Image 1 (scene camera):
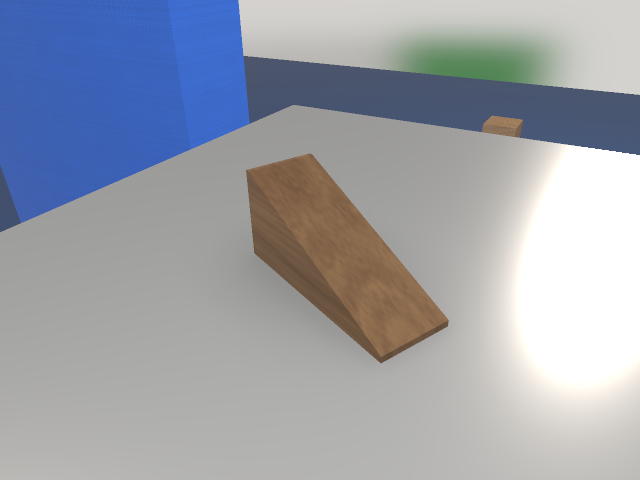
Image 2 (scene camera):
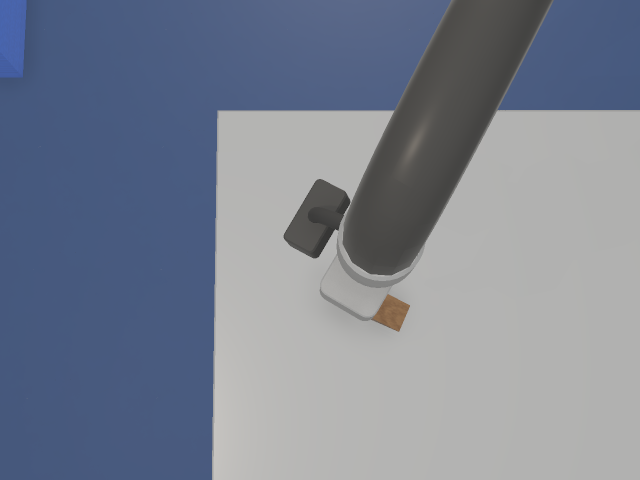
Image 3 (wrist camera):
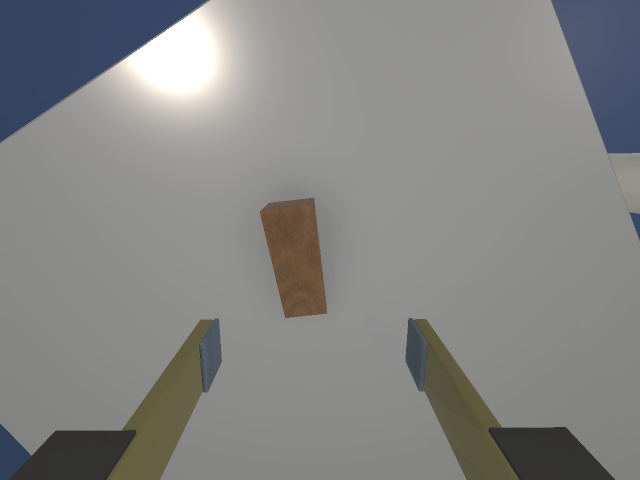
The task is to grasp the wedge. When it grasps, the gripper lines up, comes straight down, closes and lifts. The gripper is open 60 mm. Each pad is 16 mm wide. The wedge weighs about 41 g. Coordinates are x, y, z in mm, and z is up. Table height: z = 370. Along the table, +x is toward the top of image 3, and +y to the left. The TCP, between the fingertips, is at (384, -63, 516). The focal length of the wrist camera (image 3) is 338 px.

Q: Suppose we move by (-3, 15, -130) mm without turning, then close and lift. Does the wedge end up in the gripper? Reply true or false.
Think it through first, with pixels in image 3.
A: Open fingertips: (249, 247) and (335, 247)
Their height above the table: 16 mm
Way in: clear.
The fingers overlap it by 17 mm from their tips.
Width at the pads: 34 mm
Once gripped, the pads press on it about 5° from head-on.
Weight: about 41 g
Center of mass: (296, 247), 1 mm horizontally from the middle of where it's gripped
The pads can hold that.
Answer: true
